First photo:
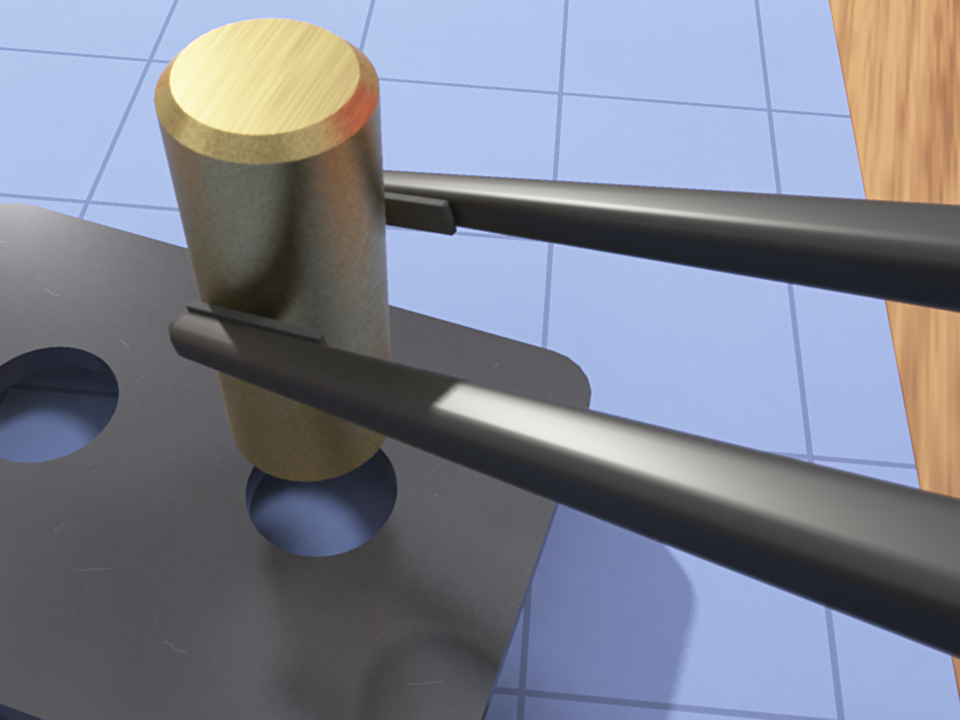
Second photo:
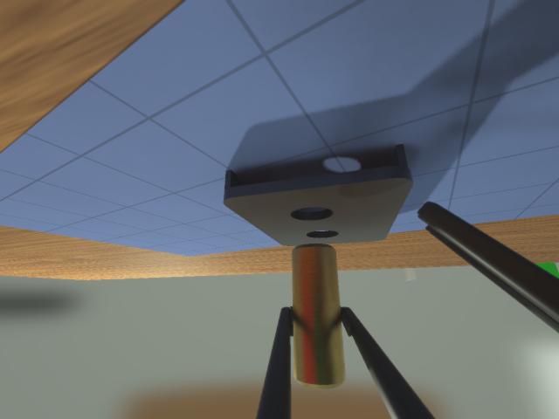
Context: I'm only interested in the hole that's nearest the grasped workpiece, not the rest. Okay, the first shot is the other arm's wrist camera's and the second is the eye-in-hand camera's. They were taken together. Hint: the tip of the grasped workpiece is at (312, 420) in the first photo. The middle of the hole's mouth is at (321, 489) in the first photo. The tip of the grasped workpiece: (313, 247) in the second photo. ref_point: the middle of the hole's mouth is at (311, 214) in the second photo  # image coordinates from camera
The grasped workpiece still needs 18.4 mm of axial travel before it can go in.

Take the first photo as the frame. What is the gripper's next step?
It's lined up and straight, so guide it straight in.
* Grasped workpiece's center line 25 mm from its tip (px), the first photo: (297, 305)
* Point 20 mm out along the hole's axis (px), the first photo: (311, 414)
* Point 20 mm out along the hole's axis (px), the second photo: (313, 250)
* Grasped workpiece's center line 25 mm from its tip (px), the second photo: (315, 297)
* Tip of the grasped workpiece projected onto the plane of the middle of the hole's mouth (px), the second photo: (311, 214)
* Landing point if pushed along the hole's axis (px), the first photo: (322, 489)
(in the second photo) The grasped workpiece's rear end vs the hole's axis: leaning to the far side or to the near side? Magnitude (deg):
0°
